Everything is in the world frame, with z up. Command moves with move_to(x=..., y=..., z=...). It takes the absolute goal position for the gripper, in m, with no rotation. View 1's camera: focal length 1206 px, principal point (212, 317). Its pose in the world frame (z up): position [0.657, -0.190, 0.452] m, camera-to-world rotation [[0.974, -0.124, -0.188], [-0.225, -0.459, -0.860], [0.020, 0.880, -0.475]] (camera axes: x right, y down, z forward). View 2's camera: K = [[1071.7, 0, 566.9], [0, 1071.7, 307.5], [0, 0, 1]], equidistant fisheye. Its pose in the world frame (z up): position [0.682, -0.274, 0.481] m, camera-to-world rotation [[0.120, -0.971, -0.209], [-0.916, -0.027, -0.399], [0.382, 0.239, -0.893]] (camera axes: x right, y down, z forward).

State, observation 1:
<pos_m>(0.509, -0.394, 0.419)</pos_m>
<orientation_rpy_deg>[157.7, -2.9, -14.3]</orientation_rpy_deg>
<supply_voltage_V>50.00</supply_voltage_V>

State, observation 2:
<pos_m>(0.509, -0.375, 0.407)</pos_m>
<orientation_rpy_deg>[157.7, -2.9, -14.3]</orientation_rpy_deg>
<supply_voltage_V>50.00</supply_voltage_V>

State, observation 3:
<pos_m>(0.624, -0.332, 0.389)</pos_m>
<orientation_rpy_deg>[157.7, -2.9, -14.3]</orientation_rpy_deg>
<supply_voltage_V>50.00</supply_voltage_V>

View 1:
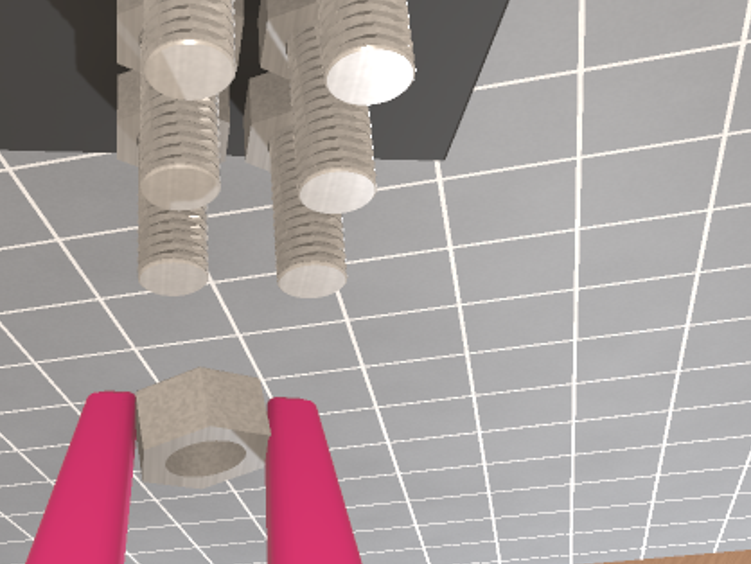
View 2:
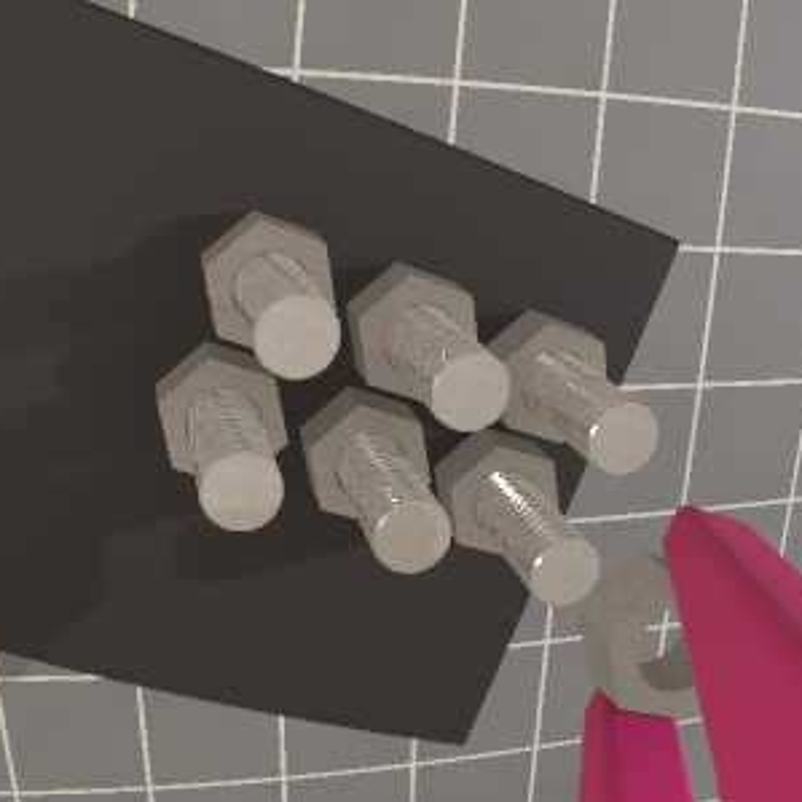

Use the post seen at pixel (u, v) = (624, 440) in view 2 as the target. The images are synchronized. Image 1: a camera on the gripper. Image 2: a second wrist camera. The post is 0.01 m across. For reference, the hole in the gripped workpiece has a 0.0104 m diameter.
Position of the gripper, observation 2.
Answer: (0.509, -0.375, 0.407)
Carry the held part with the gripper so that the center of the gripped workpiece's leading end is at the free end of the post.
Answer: move_to(x=0.640, y=-0.335, z=0.372)
